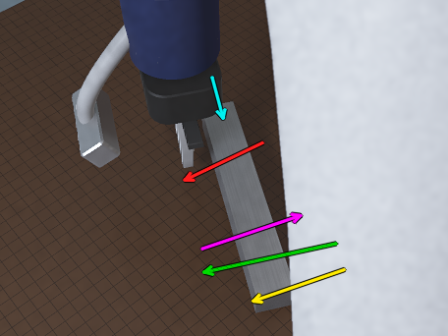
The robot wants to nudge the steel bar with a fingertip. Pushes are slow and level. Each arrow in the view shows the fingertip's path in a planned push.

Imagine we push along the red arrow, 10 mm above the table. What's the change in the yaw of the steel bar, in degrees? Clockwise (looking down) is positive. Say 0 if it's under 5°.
-34
